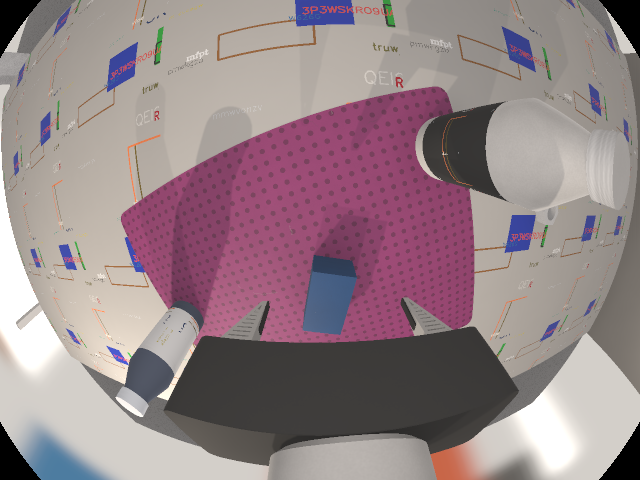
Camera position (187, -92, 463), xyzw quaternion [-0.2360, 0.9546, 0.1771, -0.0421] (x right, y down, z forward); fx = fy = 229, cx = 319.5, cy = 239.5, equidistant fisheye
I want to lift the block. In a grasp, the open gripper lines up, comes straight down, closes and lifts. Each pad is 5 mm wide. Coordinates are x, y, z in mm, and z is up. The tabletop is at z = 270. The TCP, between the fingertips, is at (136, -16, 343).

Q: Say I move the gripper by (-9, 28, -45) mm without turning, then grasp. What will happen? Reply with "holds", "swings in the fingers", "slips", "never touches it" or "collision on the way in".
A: holds
